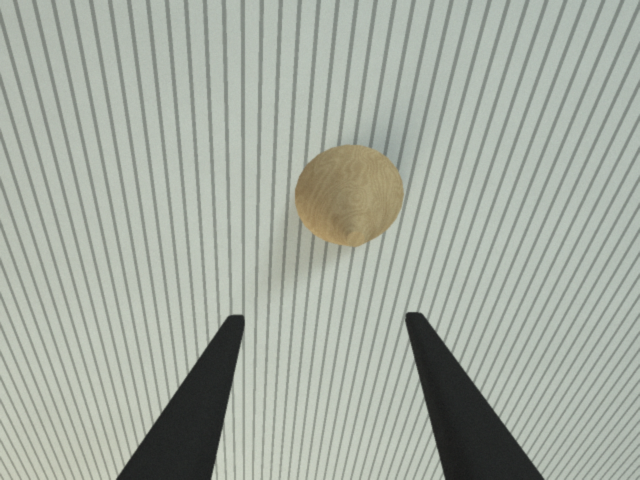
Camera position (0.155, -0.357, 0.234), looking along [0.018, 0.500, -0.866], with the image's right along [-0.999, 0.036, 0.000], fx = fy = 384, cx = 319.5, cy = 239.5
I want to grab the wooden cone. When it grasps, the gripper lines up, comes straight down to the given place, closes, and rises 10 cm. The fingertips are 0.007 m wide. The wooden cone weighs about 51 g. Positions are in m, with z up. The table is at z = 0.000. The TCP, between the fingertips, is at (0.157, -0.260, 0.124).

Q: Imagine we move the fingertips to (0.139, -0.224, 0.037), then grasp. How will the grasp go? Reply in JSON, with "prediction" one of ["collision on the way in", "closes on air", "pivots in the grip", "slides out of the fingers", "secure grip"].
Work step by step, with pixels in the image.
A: Open fingertips: (305, 267) and (402, 265)
Their height above the table: 0.037 m
Way in: clear.
Between the pads: nothing. They close 0.011 m to the side of it.
Answer: {"prediction": "closes on air"}

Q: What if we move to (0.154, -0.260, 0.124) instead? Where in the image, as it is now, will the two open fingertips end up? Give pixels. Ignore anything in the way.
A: (252, 319) and (413, 317)

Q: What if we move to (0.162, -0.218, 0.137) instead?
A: (241, 420) and (391, 418)
